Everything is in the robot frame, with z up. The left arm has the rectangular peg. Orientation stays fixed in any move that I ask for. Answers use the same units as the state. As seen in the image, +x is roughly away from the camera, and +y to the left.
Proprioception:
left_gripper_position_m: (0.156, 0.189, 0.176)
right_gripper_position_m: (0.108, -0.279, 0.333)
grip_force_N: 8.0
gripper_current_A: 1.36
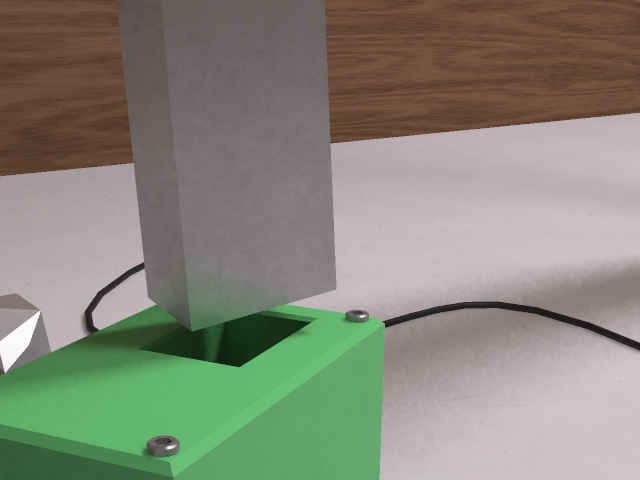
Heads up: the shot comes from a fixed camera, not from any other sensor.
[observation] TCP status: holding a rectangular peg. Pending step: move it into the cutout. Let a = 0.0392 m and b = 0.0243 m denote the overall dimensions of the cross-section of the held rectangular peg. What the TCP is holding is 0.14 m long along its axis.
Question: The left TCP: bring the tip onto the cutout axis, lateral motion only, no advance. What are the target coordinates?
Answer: (0.152, 0.191, 0.176)
